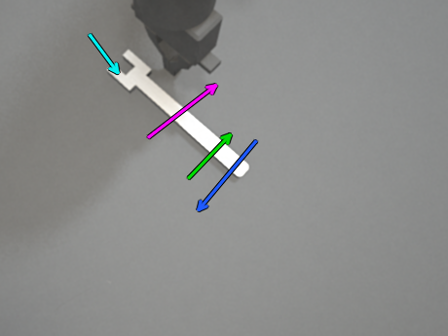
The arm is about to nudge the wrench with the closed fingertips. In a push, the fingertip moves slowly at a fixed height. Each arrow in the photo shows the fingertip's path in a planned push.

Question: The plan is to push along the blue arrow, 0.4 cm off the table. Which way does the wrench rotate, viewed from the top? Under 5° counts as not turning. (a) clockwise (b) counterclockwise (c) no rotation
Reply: a
